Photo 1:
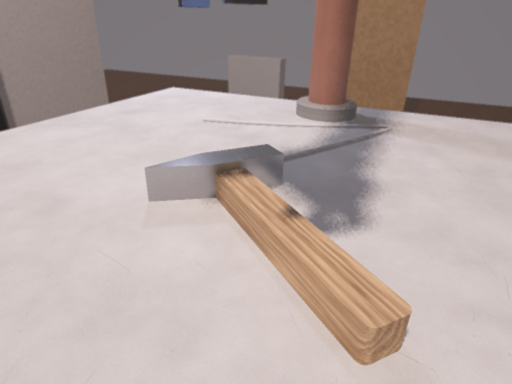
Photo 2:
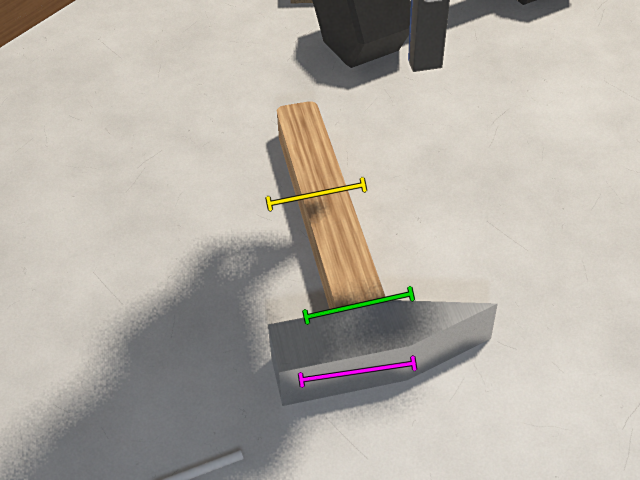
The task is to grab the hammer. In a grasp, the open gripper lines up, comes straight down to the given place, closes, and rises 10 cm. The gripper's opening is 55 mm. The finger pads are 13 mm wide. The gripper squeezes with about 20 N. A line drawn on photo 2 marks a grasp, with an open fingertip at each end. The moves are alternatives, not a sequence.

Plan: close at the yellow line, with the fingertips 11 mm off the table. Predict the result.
It swings in the fingers, since they grip too far from its center of mass.

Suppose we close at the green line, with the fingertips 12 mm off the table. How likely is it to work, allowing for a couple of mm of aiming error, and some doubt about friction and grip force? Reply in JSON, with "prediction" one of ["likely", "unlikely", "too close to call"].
{"prediction": "likely"}
